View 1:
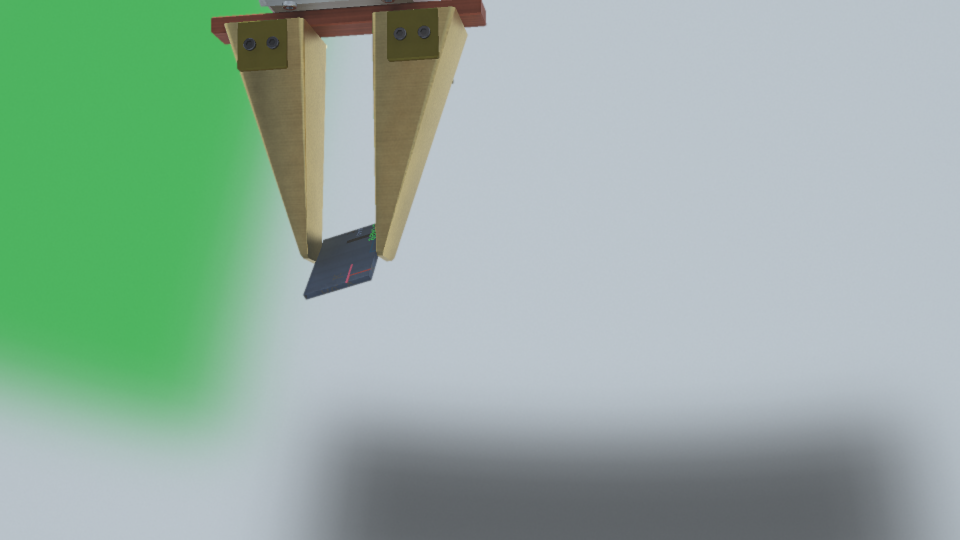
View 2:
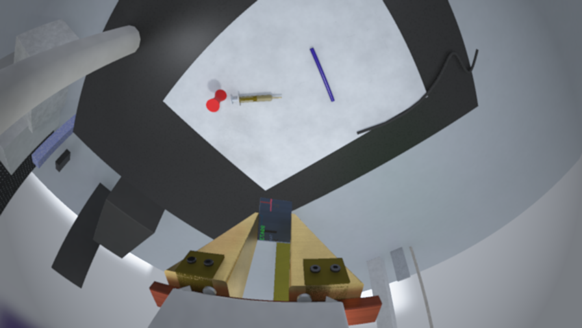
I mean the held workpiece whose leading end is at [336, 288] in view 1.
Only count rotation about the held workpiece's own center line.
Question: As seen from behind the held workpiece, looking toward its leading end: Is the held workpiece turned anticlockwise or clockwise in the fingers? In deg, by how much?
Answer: Clockwise, 17°
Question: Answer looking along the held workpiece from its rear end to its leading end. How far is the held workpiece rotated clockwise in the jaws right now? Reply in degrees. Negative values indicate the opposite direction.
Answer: 17
